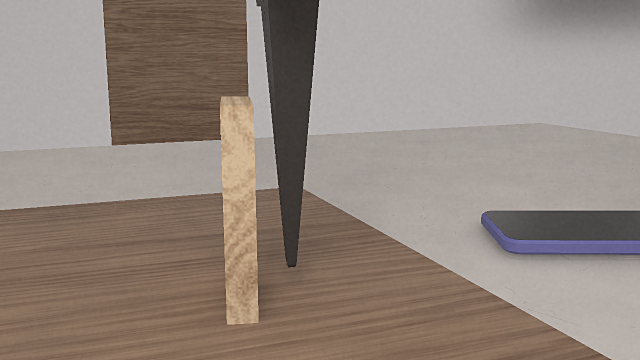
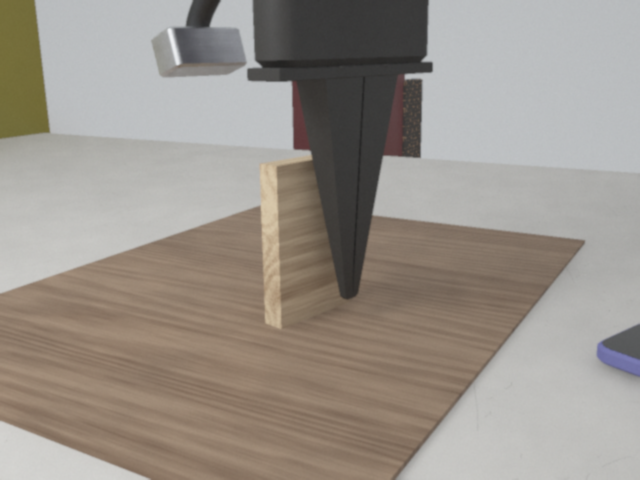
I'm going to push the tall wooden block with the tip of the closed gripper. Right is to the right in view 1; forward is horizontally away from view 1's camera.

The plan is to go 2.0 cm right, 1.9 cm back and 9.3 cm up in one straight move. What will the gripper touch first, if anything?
Nothing
